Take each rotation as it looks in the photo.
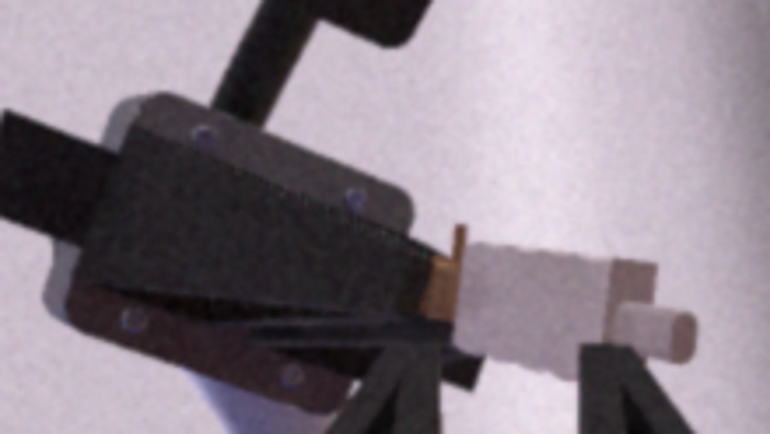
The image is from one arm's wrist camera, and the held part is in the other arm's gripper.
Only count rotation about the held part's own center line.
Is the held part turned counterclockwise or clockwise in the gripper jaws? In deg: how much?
counterclockwise, 14°
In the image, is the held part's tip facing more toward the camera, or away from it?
toward
